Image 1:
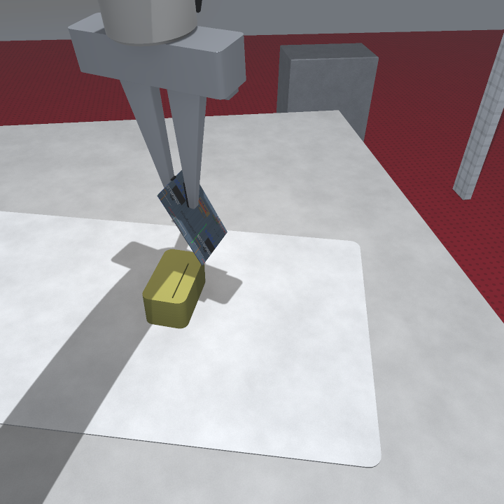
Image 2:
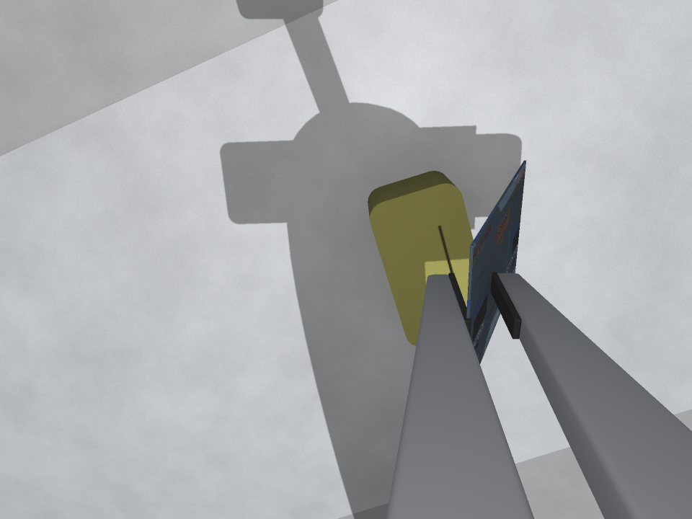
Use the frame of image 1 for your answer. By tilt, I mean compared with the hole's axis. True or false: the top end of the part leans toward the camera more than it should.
False
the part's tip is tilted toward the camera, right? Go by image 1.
yes
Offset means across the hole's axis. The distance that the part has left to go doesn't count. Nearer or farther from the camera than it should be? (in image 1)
farther
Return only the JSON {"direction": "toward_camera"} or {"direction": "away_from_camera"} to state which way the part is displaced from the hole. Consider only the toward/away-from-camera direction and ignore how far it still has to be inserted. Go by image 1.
{"direction": "away_from_camera"}
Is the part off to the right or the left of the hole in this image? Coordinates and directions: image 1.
The right
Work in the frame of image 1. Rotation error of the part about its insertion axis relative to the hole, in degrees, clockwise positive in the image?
+16
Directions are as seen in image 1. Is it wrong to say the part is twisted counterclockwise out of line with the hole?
Yes
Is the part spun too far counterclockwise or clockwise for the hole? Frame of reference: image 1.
Clockwise
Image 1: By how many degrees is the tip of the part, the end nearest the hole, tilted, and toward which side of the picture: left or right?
26° to the right
